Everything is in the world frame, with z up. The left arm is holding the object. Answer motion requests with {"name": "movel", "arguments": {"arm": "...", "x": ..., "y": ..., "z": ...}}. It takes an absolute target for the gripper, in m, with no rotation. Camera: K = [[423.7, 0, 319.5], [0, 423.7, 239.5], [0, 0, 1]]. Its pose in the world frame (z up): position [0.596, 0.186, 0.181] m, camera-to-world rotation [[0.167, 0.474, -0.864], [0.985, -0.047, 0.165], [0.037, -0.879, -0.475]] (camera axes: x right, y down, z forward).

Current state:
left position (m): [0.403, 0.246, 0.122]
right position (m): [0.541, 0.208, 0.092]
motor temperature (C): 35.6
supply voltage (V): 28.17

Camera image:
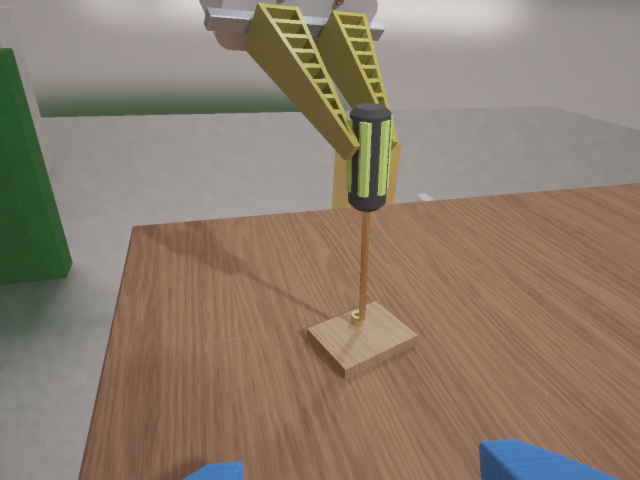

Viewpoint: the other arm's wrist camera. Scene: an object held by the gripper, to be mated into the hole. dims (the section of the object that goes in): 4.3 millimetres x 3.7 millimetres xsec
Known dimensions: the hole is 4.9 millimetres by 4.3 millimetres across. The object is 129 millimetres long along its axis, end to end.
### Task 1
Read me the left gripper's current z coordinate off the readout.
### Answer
0.122
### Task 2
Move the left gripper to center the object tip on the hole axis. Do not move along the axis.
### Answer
{"name": "movel", "arguments": {"arm": "left", "x": 0.398, "y": 0.244, "z": 0.122}}
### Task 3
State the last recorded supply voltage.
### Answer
28.17 V
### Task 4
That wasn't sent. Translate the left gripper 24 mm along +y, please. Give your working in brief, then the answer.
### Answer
Now at [0.403, 0.246, 0.122]
Move by [0.000, 0.024, 0.000]
x: 0.403 + 0.000 = 0.403
y: 0.246 + 0.024 = 0.270
z: 0.122 + 0.000 = 0.122
So: {"name": "movel", "arguments": {"arm": "left", "x": 0.403, "y": 0.270, "z": 0.122}}
